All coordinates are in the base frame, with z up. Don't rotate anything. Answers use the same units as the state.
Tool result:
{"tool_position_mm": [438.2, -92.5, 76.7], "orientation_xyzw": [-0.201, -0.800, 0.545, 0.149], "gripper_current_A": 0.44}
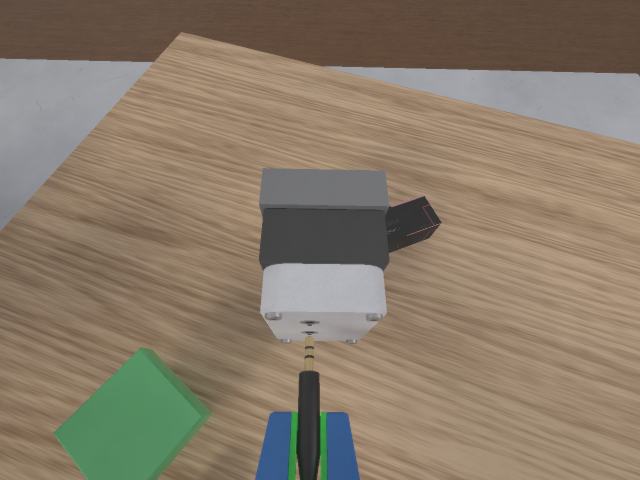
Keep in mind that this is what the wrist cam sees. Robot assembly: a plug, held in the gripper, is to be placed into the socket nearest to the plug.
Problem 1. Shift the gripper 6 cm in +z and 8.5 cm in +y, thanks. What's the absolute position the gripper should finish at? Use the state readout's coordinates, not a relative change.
[438.2, -7.5, 136.7]

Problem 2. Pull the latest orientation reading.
[-0.201, -0.800, 0.545, 0.149]
